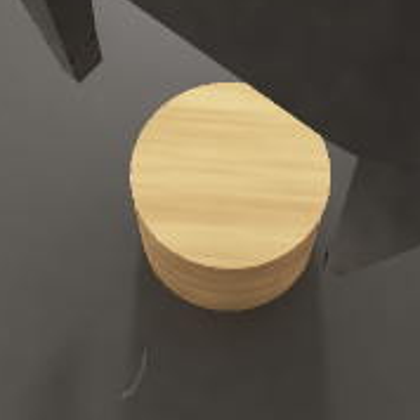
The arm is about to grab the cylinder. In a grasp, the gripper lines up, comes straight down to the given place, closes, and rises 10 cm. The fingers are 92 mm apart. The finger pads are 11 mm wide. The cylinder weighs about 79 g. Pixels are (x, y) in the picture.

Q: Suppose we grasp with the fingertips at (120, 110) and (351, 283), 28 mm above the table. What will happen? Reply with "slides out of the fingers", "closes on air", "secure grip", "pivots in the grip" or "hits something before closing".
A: secure grip
